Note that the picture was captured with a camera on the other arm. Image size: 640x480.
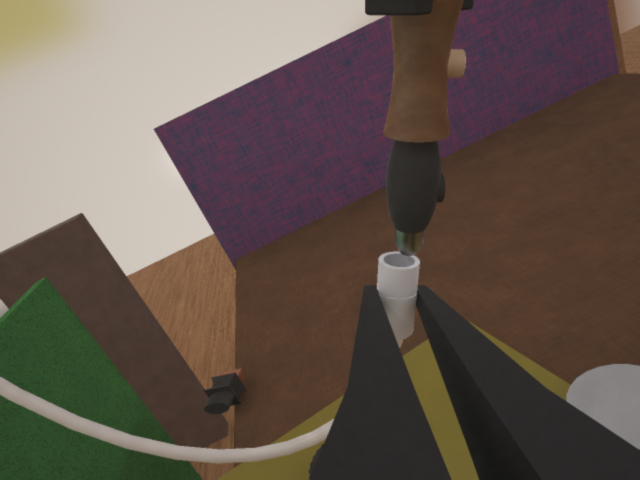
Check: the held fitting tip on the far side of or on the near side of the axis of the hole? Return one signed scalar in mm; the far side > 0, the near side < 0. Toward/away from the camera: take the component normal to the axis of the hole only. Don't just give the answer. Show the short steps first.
Tip at [408, 251], hole at [399, 260]
Gap along the axis ≈ 2.8 mm
Pushed straight in, it lands at [407, 260]
Its miss has a component of 0.8 px to the far side
Scale that way ≈ 1.43 px/mm
Offset = 0.8 / 1.43 = 0.6 mm
Answer: 0.6

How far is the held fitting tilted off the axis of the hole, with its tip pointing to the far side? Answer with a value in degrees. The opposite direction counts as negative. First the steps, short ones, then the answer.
If it were straight, the held fitting would be seen about 66° from end-on
It's seen about 60° from end-on
Its back end leans 66 - 60 = 6° to the near side, so its tip points to the far side
Answer: 6

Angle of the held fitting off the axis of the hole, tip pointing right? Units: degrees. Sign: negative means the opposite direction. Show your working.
Tip at [408, 251]
50 mm back along its center line: [420, 73]
If it were straight, that would be at [423, 71]
The difference has a component of 3.1 px left
At about 4.13 px/mm, that's 3.1 / 4.13 = 0.8 mm
Its back end leans asin(0.8 / 50) = 1° that way, so its tip points right
Answer: 1
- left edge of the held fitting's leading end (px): [399, 250]
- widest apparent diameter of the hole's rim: 32 px
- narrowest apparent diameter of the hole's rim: 13 px
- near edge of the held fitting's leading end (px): [408, 255]
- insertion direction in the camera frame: [0.00, 0.92, 0.39]
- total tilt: 6°
